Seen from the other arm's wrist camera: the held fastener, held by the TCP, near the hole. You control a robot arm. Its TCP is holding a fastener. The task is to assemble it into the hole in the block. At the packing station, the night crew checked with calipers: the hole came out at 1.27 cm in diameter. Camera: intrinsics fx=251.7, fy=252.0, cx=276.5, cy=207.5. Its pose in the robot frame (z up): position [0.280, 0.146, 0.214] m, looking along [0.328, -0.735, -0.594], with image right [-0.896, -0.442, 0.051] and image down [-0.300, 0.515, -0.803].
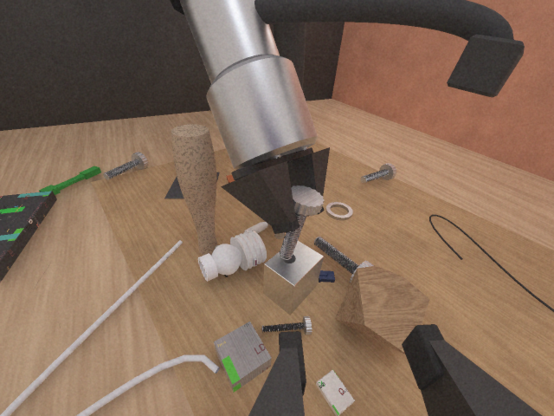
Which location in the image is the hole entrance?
[288, 258]
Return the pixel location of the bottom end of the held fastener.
[285, 255]
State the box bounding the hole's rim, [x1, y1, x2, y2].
[281, 252, 295, 263]
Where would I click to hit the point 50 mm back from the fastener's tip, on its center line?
[300, 211]
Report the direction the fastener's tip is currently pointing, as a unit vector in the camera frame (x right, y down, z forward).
[-0.22, 0.79, 0.57]
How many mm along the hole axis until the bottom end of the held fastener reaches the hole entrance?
1.1 mm
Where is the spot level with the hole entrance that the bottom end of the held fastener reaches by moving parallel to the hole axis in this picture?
[285, 256]
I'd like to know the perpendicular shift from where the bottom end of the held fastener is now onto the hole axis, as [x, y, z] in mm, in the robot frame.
[-3.8, 0.8, 0.0]
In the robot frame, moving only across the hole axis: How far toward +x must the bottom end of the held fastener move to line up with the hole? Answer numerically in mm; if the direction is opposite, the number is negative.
-3.8
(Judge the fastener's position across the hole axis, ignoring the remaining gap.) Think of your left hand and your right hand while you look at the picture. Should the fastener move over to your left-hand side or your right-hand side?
It should move over to the right-hand side.
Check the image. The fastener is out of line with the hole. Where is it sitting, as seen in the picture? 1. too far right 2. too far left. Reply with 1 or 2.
2
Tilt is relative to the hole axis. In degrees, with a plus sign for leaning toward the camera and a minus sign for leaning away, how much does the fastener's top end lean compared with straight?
-2°
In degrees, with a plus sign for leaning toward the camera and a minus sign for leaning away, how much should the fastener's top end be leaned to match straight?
+2°
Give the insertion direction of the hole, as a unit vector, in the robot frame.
[0.00, 0.00, -1.00]
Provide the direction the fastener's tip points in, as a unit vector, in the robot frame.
[0.14, 0.09, -0.99]
